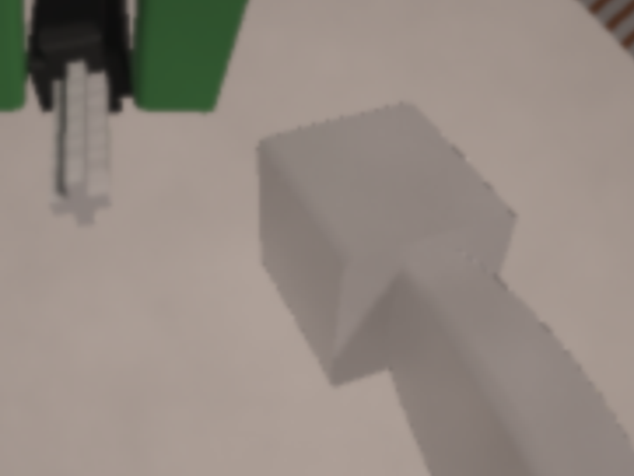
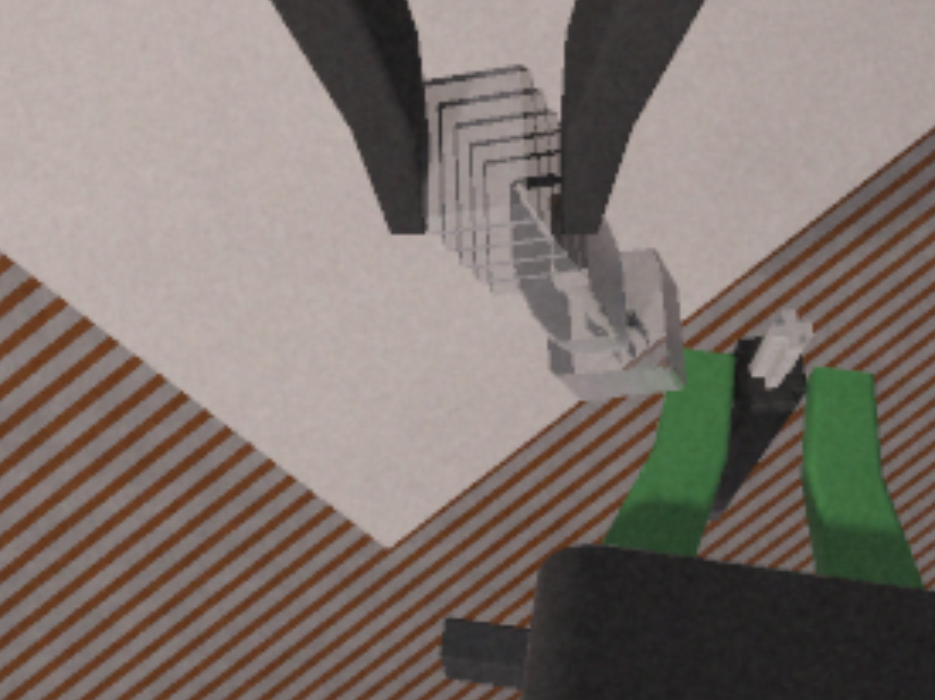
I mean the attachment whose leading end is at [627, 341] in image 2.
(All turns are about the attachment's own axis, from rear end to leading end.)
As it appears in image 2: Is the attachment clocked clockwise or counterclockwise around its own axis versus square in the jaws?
counterclockwise
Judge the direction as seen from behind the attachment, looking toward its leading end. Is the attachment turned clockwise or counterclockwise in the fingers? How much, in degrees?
counterclockwise, 3 degrees
